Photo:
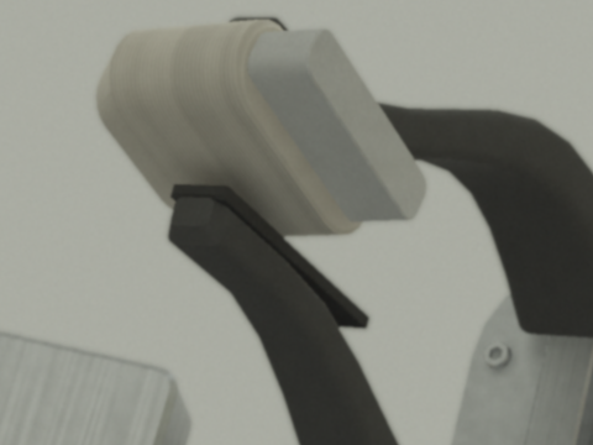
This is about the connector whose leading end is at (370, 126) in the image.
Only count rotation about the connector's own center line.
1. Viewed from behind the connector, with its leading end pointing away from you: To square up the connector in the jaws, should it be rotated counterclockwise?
no
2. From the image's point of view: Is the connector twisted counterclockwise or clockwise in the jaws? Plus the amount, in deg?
clockwise, 15°
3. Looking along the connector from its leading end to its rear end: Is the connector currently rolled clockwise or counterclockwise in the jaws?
clockwise
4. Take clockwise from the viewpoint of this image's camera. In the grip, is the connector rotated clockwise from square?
yes
